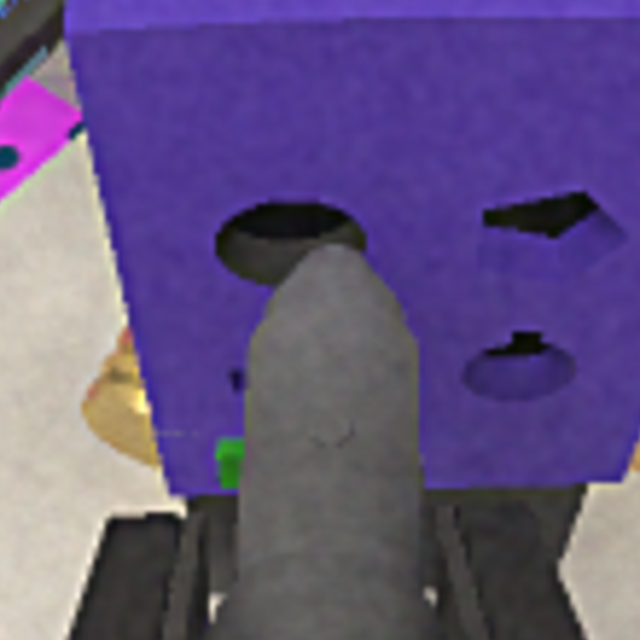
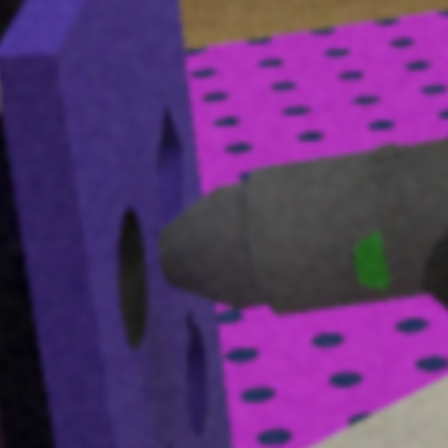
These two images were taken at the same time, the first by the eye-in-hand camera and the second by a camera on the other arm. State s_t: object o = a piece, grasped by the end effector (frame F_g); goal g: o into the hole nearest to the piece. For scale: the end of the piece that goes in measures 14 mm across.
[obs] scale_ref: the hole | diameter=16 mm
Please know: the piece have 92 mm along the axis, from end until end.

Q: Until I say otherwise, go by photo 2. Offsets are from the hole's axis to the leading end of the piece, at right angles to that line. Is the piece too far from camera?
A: Yes
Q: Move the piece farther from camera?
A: No
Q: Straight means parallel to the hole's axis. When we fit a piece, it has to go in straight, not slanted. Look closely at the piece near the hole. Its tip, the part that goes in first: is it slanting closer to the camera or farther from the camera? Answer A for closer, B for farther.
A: B
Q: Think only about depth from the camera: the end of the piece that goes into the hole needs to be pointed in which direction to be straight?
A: Toward the camera
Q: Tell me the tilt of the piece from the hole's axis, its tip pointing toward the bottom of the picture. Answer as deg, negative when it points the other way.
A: 6
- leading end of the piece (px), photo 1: (334, 267)
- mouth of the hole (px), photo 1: (290, 245)
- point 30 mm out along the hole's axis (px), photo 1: (298, 503)
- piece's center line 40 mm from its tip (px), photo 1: (327, 603)
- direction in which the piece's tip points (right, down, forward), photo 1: [0.05, -0.85, 0.53]
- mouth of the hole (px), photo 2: (132, 278)
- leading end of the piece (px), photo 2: (167, 257)
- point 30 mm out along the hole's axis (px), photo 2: (404, 269)
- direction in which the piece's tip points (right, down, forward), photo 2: [-0.97, 0.13, 0.21]
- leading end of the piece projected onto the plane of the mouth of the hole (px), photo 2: (139, 258)
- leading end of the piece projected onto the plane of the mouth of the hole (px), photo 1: (333, 242)
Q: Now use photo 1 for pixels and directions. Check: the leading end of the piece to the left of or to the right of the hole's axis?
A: right
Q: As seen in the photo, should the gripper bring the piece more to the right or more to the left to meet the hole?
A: It should bring it more to the left.
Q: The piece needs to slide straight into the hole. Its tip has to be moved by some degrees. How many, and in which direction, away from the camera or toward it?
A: 8 degrees, toward the camera.
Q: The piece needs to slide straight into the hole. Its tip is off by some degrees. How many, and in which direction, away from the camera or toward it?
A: 8 degrees, away from the camera.
